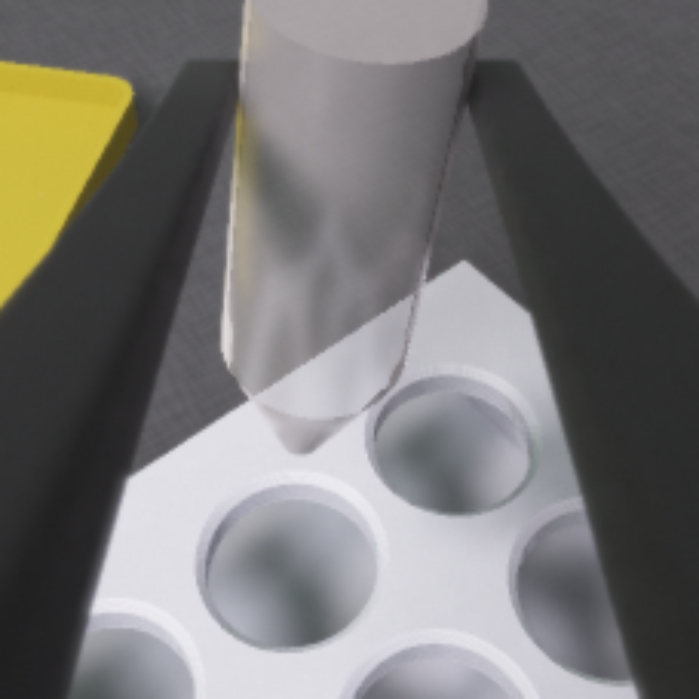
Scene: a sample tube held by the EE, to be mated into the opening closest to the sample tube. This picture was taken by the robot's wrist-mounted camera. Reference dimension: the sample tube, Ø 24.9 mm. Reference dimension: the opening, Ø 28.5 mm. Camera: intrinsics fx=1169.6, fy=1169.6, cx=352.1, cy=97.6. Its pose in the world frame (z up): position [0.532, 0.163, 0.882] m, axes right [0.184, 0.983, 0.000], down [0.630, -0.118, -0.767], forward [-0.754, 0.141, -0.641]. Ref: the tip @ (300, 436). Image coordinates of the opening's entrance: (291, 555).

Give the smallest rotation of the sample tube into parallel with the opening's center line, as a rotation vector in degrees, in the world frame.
[7, -1, 0]
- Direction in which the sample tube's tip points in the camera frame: [-0.12, 0.76, 0.63]
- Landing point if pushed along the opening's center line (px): (306, 555)
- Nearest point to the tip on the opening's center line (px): (284, 436)

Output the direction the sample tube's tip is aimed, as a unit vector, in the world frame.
[-0.02, -0.11, -0.99]

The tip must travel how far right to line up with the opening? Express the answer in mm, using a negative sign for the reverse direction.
-2.3

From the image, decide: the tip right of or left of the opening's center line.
Right
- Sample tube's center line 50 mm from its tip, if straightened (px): (288, 190)

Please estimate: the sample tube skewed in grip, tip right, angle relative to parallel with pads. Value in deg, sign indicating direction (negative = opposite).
-7

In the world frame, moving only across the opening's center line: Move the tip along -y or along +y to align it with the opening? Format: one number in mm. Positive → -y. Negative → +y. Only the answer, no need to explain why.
+2.3
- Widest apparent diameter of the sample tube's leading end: 43 px
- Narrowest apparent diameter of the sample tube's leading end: 36 px
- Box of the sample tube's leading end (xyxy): [279, 418, 321, 455]

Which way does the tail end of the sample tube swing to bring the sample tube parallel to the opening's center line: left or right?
Left

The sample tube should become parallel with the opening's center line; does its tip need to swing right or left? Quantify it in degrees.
Right, 7°
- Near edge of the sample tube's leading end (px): (301, 455)
